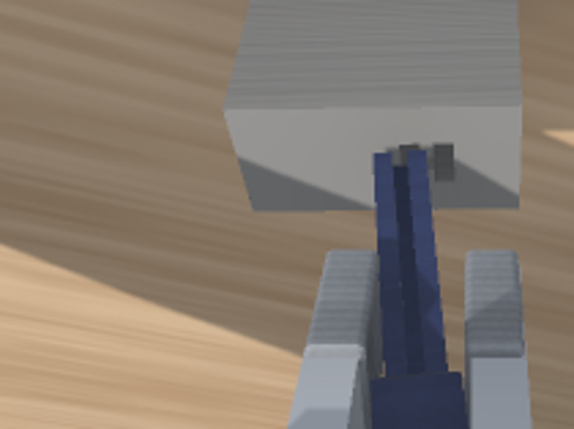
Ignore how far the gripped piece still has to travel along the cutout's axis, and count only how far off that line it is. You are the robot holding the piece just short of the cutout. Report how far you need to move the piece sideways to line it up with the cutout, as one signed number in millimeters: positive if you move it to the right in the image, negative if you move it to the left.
+3.8 mm
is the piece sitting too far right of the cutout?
no
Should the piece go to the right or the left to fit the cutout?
It should go to the right.
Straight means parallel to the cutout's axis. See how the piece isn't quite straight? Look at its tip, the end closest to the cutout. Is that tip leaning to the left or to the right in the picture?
Left
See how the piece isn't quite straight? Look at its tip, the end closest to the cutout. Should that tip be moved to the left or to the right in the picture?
Right
